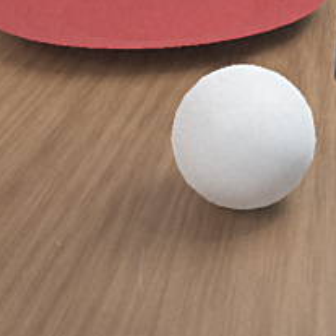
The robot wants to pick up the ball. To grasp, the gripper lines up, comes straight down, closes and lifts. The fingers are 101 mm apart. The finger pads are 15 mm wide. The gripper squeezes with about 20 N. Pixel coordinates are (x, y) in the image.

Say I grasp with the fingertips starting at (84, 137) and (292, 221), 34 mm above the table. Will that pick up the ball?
No
